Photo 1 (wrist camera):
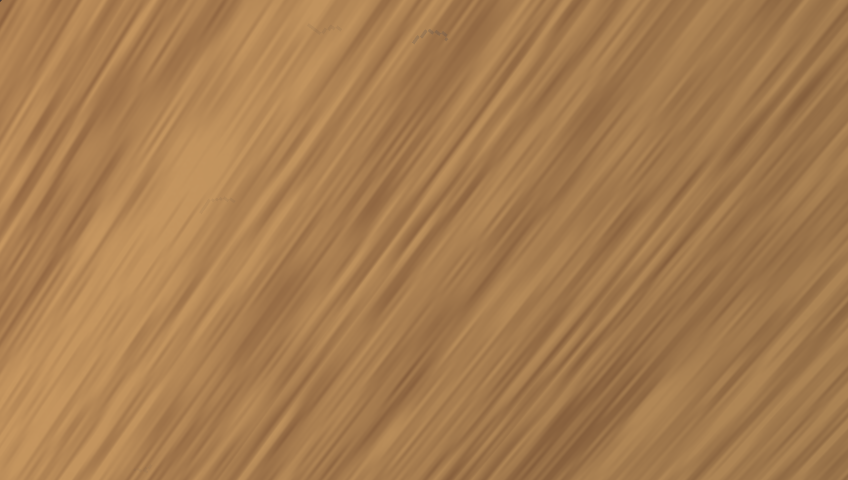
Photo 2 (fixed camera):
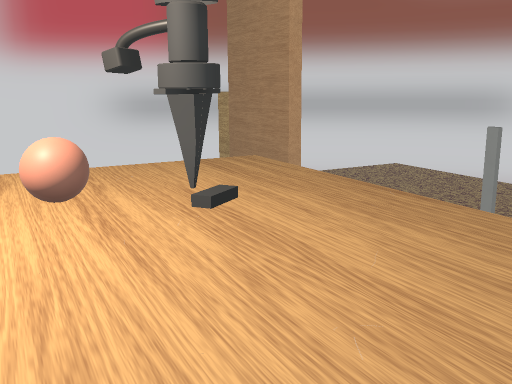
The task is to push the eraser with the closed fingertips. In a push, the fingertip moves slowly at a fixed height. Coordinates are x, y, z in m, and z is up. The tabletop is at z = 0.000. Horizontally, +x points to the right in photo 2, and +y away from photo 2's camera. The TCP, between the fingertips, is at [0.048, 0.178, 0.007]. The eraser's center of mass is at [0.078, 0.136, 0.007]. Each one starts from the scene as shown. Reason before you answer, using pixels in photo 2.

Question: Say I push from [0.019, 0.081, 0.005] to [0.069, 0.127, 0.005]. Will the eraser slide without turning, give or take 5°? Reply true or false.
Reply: Center of mass: [215, 195]
Path: [151, 210] to [206, 199]
The line of the push goes through the center of mass.
That leaves almost no lever to turn it.
Answer: true

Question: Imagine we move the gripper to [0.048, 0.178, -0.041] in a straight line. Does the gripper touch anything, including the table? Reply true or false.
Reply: Path of the gripper's tip: [193, 188] to [194, 227]
Height above the table: 0.007 m to -0.041 m
After 0.007 m, a finger hits the table at [192, 194].
Answer: true

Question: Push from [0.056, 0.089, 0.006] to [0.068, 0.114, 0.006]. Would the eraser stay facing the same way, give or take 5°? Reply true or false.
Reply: Center of mass: [215, 195]
Path: [189, 206] to [203, 200]
The line of the push goes through the center of mass.
That leaves almost no lever to turn it.
Answer: true

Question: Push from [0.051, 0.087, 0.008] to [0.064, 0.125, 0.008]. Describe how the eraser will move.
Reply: Center of mass: [215, 195]
Path: [184, 204] to [201, 196]
Looking along the push, its line passes 0.009 m left of the center of mass.
Pushing on the left turns it clockwise.
Answer: It slides, and turns clockwise by about 5° (seen from above).

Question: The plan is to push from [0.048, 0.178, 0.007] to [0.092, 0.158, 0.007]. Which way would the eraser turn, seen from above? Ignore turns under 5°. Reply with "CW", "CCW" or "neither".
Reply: Center of mass: [215, 195]
Path: [193, 188] to [229, 191]
Looking along the push, its line passes 0.025 m left of the center of mass.
Pushing on the left turns it clockwise.
Answer: CW
